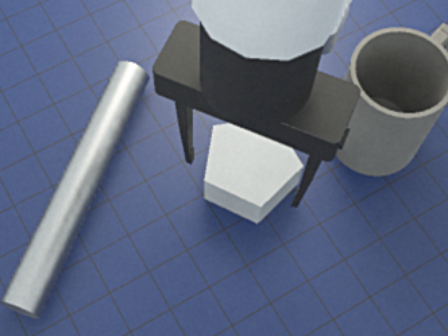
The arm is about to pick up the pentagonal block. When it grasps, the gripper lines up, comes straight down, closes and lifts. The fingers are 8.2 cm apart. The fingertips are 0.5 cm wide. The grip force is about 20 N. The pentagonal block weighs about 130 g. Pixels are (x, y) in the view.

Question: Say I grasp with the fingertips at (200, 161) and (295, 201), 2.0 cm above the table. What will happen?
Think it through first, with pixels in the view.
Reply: Way in: clear.
The fingers overlap it by 1.7 cm from their tips.
Width at the pads: 6.2 cm
Once gripped, the pads press on it about 20° from head-on.
Weight: about 130 g
Center of mass: (249, 168), 1.2 cm horizontally from the middle of where it's gripped
The pads can hold that.
Answer: It's held firmly, and lifts cleanly.
